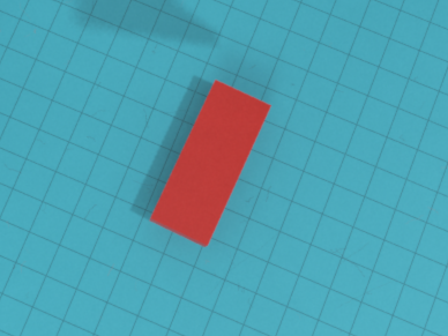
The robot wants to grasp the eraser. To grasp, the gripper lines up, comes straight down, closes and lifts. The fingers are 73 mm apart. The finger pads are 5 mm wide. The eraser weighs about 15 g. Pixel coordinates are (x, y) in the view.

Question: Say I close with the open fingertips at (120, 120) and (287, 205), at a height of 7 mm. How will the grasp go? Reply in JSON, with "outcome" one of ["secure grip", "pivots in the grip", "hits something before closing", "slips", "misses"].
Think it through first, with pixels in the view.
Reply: Way in: clear.
The fingers overlap it by 6 mm from their tips.
Width at the pads: 23 mm
Once gripped, the pads press on it head-on.
Weight: about 15 g
Center of mass: (209, 163), 1 mm horizontally from the middle of where it's gripped
The pads can hold that.
Answer: {"outcome": "secure grip"}
